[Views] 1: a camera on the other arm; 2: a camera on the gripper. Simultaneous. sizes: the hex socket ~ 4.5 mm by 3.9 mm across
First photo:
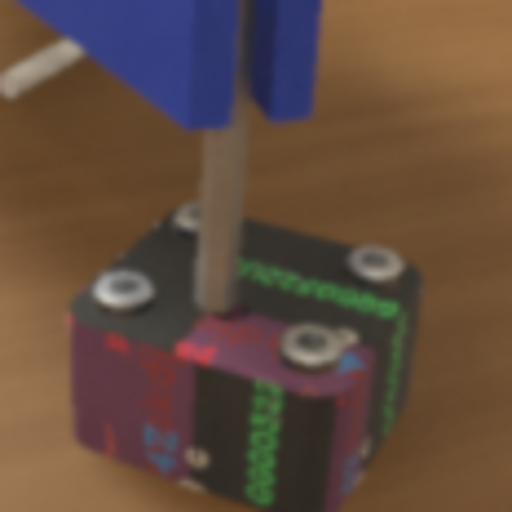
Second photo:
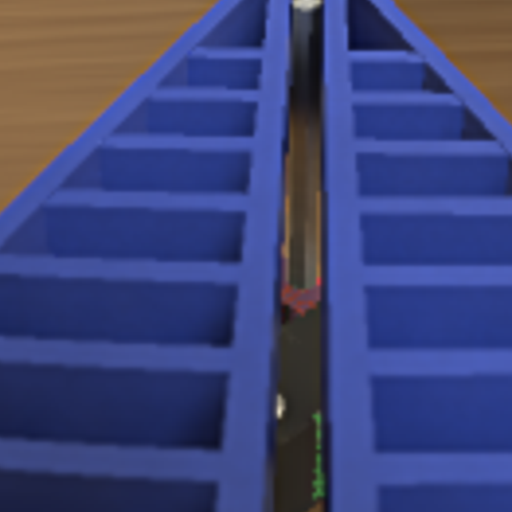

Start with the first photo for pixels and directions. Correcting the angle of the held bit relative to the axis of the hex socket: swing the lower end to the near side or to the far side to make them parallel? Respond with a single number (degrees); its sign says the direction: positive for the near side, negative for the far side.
4
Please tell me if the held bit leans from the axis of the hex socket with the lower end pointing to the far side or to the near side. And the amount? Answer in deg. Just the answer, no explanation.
far side, 4 deg
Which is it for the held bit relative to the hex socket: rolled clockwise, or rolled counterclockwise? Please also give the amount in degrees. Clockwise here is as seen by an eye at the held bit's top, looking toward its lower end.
Hard to tell from this view: probably between 11 deg clockwise and 30 deg counterclockwise. I'd look again from closer, or from another side.
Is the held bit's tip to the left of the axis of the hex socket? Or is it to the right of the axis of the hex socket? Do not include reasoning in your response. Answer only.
left
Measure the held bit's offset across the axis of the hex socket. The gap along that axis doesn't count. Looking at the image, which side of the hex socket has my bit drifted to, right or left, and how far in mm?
Left, 1.6 mm
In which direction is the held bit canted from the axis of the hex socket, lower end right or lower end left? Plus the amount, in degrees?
left, 2 deg
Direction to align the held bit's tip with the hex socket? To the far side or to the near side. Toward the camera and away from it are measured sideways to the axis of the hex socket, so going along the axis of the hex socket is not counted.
far side
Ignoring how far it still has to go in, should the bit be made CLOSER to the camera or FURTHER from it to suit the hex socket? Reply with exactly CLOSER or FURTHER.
FURTHER
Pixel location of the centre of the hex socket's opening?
x=230, y=310
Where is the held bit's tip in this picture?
x=215, y=303
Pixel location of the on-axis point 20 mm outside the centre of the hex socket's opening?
x=237, y=137
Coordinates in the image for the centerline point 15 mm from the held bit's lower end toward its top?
x=223, y=176
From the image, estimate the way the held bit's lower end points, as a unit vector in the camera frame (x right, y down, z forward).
[0.00, 0.80, 0.59]
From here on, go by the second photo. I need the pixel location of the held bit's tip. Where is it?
x=302, y=283
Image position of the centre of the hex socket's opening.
x=280, y=313
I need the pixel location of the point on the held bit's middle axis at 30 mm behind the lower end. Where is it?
x=306, y=74
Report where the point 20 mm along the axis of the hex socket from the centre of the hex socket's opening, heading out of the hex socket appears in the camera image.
x=281, y=188
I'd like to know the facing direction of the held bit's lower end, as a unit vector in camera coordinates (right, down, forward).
[-0.02, 0.91, 0.42]
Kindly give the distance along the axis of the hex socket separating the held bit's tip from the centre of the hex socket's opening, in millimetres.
3.0 mm
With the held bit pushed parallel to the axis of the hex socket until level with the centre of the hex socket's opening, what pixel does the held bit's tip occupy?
x=301, y=300
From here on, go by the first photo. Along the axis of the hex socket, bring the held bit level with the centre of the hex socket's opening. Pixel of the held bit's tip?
x=214, y=328
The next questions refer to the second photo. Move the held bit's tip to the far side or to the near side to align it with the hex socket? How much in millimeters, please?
near side, 2.8 mm
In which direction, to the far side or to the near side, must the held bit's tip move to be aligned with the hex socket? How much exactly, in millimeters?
near side, 2.8 mm
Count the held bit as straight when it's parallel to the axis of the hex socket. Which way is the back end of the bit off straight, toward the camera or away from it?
Away from the camera, by 4°.
